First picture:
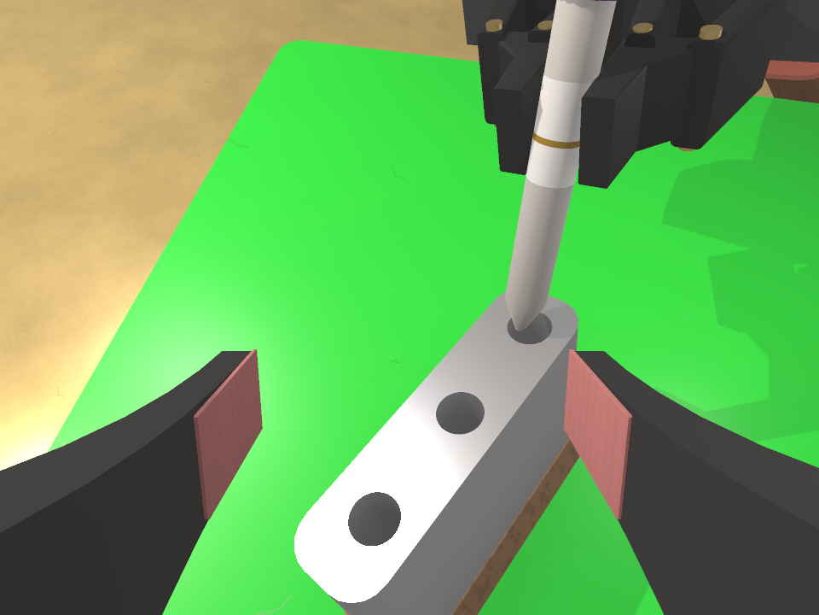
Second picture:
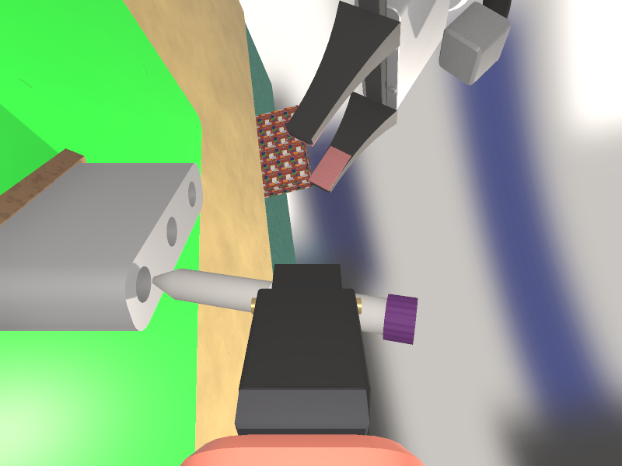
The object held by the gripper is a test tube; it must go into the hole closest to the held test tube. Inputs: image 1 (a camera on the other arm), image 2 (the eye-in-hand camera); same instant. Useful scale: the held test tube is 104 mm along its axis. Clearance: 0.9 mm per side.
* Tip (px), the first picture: [519, 328]
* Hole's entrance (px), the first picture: [529, 326]
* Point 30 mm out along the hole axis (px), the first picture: [526, 259]
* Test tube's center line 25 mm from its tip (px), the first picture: [533, 262]
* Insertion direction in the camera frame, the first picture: [0.18, 0.67, 0.72]
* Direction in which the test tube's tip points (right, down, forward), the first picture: [-0.04, 0.80, 0.60]
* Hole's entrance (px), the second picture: [143, 284]
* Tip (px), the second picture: [154, 280]
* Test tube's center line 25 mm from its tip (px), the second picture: [209, 288]
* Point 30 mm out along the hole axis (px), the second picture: [218, 284]
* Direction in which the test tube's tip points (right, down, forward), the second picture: [-0.96, -0.10, 0.26]
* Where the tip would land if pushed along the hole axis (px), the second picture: [147, 280]
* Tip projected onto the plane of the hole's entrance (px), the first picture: [520, 333]
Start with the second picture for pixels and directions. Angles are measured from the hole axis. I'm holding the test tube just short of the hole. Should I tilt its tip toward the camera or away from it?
Toward the camera.
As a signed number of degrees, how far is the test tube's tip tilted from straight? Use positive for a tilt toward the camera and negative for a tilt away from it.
-14°
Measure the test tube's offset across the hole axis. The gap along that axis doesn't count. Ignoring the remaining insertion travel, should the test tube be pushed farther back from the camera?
No.
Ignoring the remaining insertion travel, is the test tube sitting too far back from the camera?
Yes.
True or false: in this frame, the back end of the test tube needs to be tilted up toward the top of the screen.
True
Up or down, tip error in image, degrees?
Up 8°
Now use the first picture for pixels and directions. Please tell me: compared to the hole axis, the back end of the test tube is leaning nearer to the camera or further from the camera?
Further
